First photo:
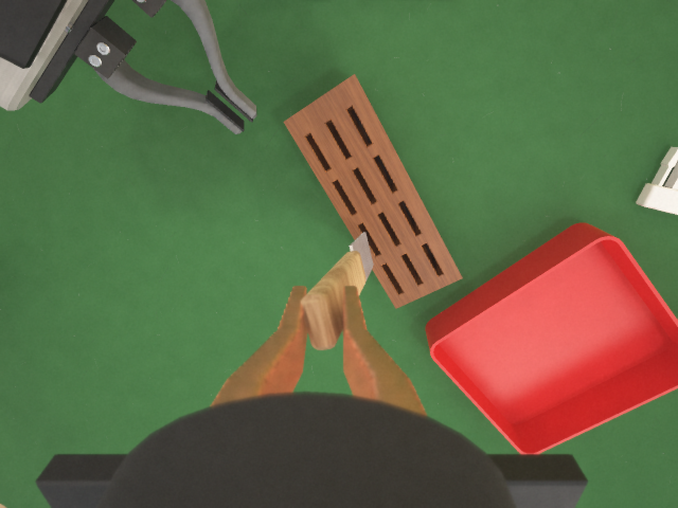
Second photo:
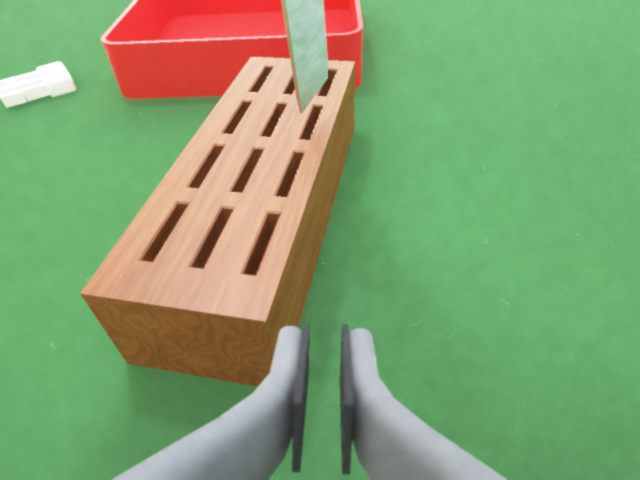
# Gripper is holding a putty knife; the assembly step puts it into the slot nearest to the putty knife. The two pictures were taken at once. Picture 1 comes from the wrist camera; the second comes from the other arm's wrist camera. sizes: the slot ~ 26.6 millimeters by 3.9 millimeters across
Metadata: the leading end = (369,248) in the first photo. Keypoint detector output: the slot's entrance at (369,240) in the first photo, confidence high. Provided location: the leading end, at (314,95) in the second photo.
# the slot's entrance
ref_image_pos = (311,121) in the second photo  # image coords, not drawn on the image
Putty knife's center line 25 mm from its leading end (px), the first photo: (364,255)
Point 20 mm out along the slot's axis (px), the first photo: (368,249)
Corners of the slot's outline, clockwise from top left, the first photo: (357,225), (362,223), (380,254), (376,256)
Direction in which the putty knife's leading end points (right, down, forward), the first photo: [0.20, -0.19, 0.96]
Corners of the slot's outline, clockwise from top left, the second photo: (313,104), (322,105), (309,139), (299,138)
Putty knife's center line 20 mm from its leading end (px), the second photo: (309,49)
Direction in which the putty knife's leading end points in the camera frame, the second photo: [0.08, 0.56, 0.82]
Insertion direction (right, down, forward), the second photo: [0.04, 0.71, 0.71]
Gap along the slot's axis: 11 mm
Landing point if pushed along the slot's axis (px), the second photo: (315,118)
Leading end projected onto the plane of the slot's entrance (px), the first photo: (369,243)
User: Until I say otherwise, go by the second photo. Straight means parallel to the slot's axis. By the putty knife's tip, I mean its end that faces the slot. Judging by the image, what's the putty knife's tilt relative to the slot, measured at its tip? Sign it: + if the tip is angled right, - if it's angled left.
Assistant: 3°
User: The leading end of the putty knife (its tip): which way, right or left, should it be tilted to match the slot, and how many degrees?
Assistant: Left, 3°
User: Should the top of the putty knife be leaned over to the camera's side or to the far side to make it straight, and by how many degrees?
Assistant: To the far side, 10 degrees.
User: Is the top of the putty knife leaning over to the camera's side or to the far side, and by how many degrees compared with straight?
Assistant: To the camera's side, 10 degrees.
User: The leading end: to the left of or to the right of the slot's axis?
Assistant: Right
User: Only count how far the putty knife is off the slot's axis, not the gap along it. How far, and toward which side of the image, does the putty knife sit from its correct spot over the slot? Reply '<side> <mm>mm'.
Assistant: right 2mm
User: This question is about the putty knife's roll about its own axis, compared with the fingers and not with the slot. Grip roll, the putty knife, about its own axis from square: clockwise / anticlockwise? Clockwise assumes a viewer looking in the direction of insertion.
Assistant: Anticlockwise
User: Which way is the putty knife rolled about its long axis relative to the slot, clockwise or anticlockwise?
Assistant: Clockwise
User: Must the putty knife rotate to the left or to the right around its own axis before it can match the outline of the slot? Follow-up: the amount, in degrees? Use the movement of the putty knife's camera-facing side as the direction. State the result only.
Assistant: 15 degrees right
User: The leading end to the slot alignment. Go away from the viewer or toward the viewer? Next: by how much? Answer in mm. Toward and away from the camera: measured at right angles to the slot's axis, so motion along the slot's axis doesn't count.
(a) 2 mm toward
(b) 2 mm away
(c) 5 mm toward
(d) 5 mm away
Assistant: a
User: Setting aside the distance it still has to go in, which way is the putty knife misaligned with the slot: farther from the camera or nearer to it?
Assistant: Farther
